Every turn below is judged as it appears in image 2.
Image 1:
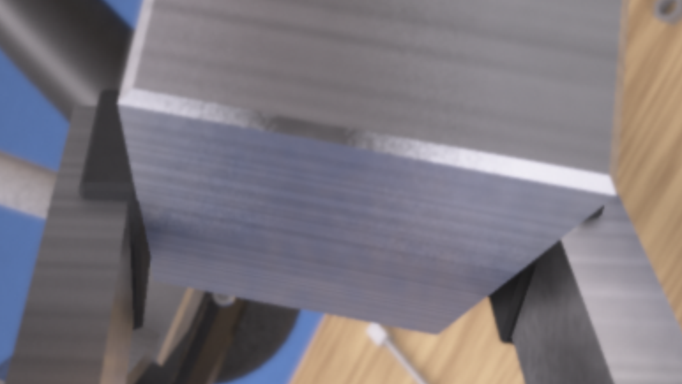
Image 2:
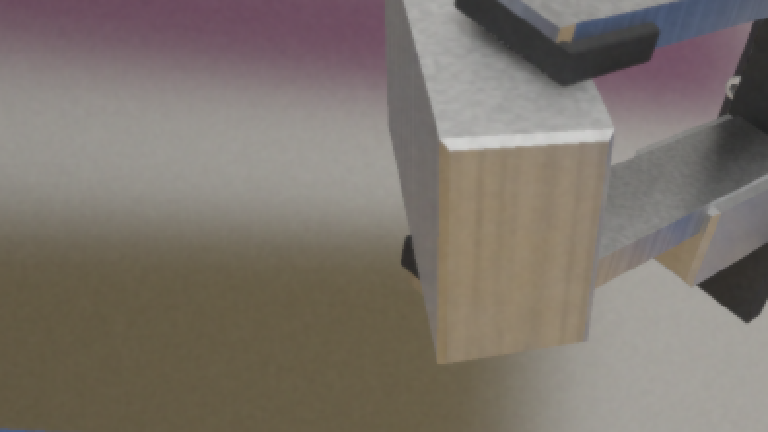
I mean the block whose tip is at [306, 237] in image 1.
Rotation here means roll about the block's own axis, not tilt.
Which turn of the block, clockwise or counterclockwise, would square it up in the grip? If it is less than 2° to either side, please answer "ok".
clockwise
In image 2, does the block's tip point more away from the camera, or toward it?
toward
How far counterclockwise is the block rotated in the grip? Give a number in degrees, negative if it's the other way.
9
